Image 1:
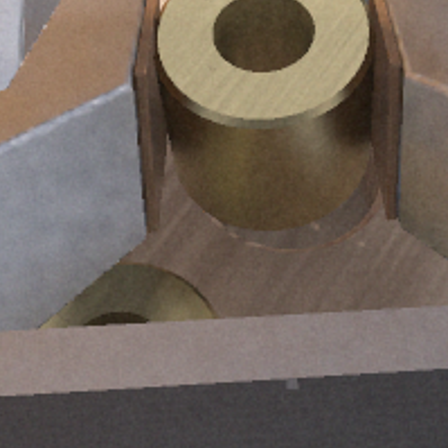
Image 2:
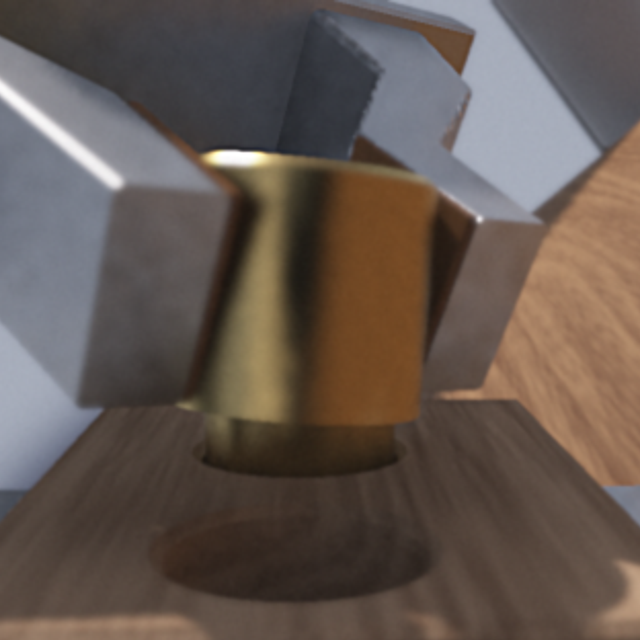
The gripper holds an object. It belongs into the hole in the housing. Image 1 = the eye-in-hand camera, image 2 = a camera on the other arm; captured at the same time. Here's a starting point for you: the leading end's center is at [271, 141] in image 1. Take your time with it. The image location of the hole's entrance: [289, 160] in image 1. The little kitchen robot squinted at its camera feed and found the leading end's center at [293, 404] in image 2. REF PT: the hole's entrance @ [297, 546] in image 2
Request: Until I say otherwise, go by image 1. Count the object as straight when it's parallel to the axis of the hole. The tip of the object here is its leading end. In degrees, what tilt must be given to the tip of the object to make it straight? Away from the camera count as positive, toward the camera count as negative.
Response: -2°
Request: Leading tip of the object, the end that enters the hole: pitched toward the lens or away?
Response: Away
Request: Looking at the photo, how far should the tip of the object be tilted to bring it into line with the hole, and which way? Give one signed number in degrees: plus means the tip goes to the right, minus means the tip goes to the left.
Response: -6°
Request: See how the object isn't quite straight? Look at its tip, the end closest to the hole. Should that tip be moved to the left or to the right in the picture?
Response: Left
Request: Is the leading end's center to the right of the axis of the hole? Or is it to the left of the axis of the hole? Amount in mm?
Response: 1.7 mm left
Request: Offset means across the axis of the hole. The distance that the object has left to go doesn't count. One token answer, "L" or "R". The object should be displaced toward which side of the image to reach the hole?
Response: R
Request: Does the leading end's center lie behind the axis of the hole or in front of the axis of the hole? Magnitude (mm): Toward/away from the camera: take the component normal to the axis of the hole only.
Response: 4.1 mm in front
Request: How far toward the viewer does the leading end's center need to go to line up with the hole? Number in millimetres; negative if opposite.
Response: -4.1
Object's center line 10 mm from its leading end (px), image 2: [303, 253]
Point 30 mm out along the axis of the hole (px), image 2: [292, 53]
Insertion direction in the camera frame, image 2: [-0.01, 0.96, 0.29]
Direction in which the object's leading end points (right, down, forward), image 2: [-0.08, 0.98, 0.20]
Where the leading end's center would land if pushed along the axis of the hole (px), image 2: [295, 524]
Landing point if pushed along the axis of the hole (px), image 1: [265, 195]
